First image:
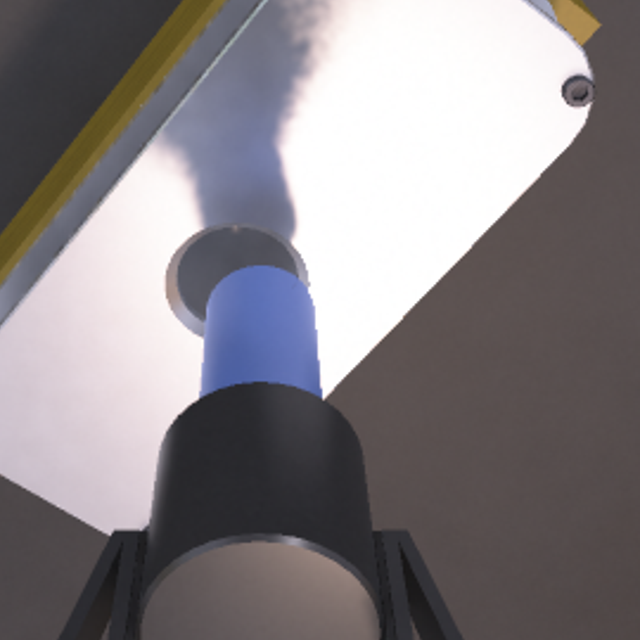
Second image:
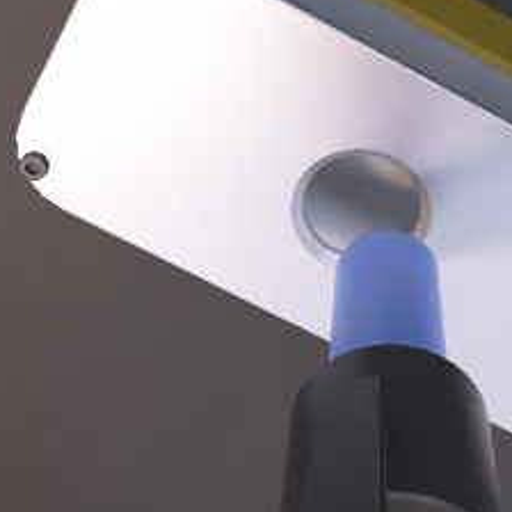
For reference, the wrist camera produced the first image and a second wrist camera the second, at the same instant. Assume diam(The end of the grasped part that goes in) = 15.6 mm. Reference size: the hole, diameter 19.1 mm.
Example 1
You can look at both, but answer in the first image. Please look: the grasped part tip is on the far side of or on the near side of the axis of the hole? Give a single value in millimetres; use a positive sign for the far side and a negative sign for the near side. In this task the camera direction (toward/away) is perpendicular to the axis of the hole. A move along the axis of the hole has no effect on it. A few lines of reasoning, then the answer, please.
The first image: tip at [260, 306], hole at [237, 285]
The second image: tip at [386, 269], hole at [360, 212]
Let g be the gap along the axis, d the offset away from the first image's camera, and s the offset to the right in the first image
s ≈ 3.6 mm
In the first image it looks 2.8 mm out along the axis: 0.54 g + 0.84 d - 0.02 s = 2.8
In the second image it looks 4.8 mm across the axis (right is positive): -0.98 d + 0.22 s = 4.8
Solving: g = 11.7 mm, d = -4.1 mm
=> -4.1
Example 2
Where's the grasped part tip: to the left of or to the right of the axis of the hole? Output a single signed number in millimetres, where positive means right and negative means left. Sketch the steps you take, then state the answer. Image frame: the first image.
Tip at [260, 306], hole at [237, 285]
Gap along the axis ≈ 11.6 mm
Pushed straight in, it lands at [260, 263]
Its miss has a component of 23.3 px right
Scale that way ≈ 6.48 px/mm
Offset = 23.3 / 6.48 = 3.6 mm
=> 3.6
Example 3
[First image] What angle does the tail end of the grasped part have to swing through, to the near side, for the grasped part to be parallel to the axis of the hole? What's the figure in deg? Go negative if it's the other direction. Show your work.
If it were straight, the grasped part would be seen about 34° from end-on
It's seen about 31° from end-on
Its tail end leans 34 - 31 = 3° to the near side, so its tip points to the far side
=> -3
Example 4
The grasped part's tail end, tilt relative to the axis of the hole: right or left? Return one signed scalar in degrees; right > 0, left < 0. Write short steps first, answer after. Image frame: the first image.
Tip at [260, 306]
50 mm back along its center line: [260, 562]
If it were straight, that would be at [261, 576]
The difference has a component of 0.7 px left
At about 9.63 px/mm, that's 0.7 / 9.63 = 0.1 mm
Its tail end leans asin(0.1 / 50) = 0° that way
=> 0
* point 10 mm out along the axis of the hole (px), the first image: [236, 323]
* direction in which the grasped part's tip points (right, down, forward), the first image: [0.00, -0.36, 0.93]
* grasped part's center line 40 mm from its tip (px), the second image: [389, 453]
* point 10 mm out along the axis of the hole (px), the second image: [357, 245]
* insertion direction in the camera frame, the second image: [0.04, -0.36, 0.93]
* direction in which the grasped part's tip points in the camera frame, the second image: [0.00, -0.35, 0.94]
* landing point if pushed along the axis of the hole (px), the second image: [388, 230]
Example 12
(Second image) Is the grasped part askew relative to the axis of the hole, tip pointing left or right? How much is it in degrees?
left, 2°
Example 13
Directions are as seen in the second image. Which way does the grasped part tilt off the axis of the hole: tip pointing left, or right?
left
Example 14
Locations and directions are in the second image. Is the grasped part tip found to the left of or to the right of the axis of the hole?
right
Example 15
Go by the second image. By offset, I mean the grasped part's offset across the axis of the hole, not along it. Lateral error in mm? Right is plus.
4.7 mm
